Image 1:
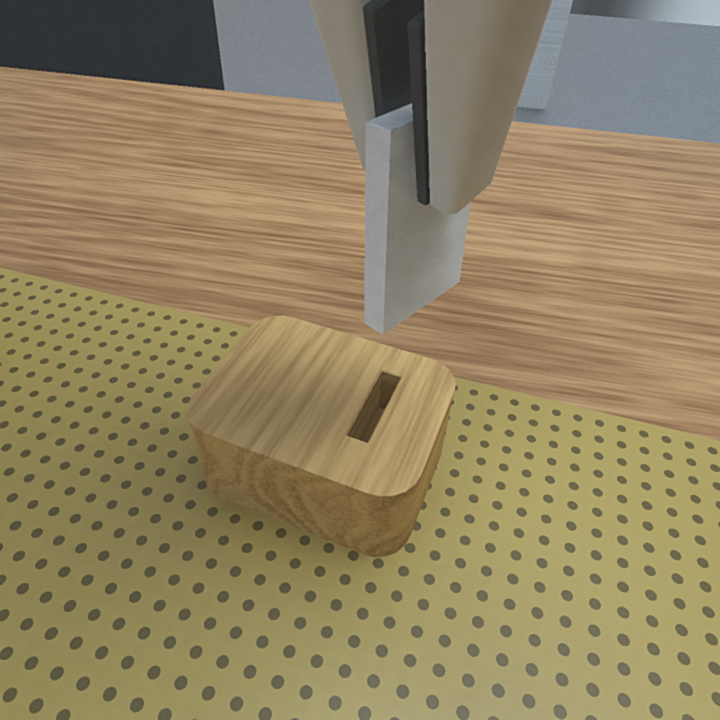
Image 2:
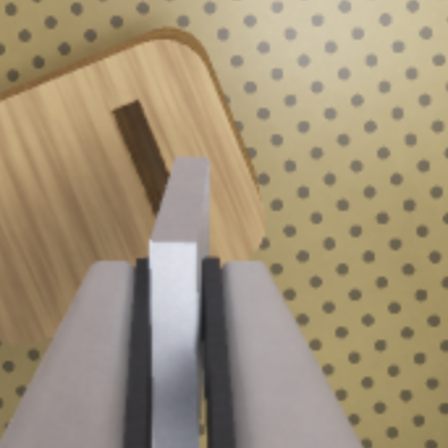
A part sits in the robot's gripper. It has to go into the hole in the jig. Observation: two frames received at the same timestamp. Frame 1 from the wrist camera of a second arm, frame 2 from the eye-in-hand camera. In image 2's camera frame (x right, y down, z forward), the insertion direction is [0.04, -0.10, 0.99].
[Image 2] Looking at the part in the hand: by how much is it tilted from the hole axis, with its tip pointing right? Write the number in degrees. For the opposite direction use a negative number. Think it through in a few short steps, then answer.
Tip at [192, 234]
30 mm back along its center line: [182, 300]
If it were straight, that would be at [189, 299]
The difference has a component of 7.3 px left
At about 6.83 px/mm, that's 7.3 / 6.83 = 1.1 mm
Its rear end leans asin(1.1 / 30) = 2° that way, so its tip points right
Answer: +2
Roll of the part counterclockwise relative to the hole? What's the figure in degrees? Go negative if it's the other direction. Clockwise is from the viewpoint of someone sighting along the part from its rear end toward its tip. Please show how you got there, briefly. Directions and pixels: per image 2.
Across its tip, its midline runs from [176, 233] to [209, 234]
Matched to the hole, that would run from [177, 239] to [208, 228]
So it's rolled about 22° clockwise
Answer: -22
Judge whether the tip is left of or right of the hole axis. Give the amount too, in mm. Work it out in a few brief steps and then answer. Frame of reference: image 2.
Tip at [192, 234], hole at [148, 162]
Gap along the axis ≈ 48.0 mm
Pushed straight in, it lands at [195, 169]
Its miss has a component of 47.2 px right
Scale that way ≈ 4.23 px/mm
Offset = 47.2 / 4.23 = 11.2 mm
Answer: 11.2 mm right
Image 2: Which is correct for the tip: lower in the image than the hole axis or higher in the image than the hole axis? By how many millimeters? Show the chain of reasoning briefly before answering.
Tip at [192, 234], hole at [148, 162]
Gap along the axis ≈ 48.0 mm
Pushed straight in, it lands at [195, 169]
Its miss has a component of 6.6 px down in the image
Scale that way ≈ 4.18 px/mm
Offset = 6.6 / 4.18 = 1.6 mm
Answer: 1.6 mm lower
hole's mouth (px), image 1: [375, 404]
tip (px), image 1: [413, 302]
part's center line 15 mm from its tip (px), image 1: [418, 249]
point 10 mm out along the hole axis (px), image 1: [377, 382]
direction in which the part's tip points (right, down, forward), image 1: [0.00, 0.73, 0.69]
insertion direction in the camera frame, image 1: [-0.03, 0.71, 0.70]
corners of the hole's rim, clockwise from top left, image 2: [111, 110], [138, 100], [185, 213], [159, 224]
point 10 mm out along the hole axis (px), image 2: [145, 173]
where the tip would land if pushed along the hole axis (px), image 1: [398, 427]
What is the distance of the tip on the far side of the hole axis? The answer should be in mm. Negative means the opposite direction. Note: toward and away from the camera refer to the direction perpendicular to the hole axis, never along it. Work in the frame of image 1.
-8.2
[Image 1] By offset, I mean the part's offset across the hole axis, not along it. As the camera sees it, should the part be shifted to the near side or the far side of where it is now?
the far side
